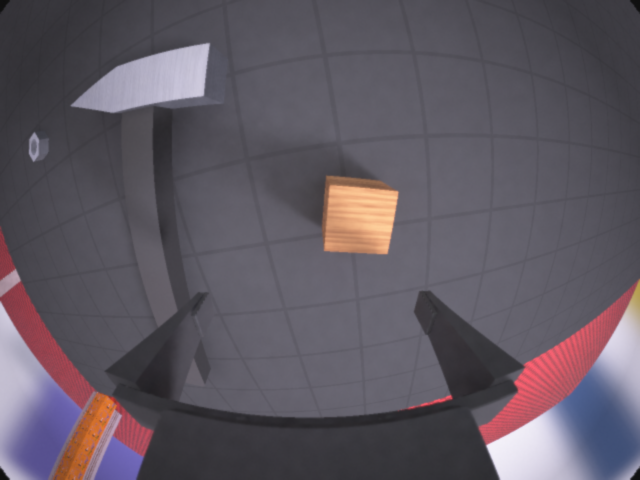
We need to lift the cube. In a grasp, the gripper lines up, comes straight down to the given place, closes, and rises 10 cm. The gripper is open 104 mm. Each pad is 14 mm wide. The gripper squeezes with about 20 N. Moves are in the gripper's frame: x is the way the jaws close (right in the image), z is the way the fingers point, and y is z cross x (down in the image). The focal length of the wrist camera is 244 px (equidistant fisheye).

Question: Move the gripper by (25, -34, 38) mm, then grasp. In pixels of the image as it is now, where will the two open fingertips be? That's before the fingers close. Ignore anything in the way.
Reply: (266, 216) and (438, 217)

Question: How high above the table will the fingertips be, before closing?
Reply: 17 mm

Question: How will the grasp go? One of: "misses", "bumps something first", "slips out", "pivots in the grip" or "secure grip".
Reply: secure grip

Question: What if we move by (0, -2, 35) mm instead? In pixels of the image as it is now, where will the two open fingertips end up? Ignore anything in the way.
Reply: (230, 266) and (397, 265)

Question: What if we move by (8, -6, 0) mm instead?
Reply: (223, 293) and (431, 290)

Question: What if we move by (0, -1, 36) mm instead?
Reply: (231, 266) and (396, 265)

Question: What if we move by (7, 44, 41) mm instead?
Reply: (252, 317) and (393, 315)

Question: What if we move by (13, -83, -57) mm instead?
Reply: (105, 120) and (580, 147)
